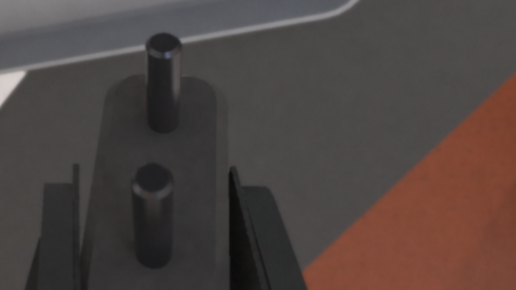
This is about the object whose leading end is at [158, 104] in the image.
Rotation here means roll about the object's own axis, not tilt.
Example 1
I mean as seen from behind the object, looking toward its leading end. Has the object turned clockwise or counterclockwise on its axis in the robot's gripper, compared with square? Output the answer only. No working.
counterclockwise

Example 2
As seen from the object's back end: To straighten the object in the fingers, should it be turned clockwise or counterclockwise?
clockwise

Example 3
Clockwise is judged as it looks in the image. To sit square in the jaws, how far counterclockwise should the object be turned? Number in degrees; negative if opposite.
9.0

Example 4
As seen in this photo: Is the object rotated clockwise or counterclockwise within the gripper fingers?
clockwise
